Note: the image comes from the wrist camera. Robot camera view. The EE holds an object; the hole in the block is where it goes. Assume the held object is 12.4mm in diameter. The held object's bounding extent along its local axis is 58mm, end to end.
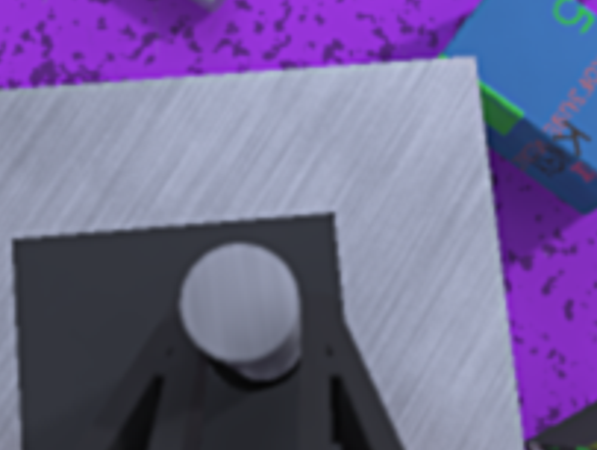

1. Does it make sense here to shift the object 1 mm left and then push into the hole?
Not yet. Tilt the object's rear end 3.9° right, pivoting on its tip. Then make that move, and slide it straight in.
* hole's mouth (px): (254, 340)
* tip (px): (263, 339)
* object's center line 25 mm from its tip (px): (255, 326)
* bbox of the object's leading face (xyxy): [223, 299, 302, 379]
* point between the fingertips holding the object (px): (256, 310)
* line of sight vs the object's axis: 4.6°
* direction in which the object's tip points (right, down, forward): [0.00, 0.19, 0.98]
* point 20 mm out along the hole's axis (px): (256, 331)
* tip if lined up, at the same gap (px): (254, 339)
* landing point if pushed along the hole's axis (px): (262, 340)
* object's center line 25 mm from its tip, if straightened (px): (267, 327)
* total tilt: 3.9°
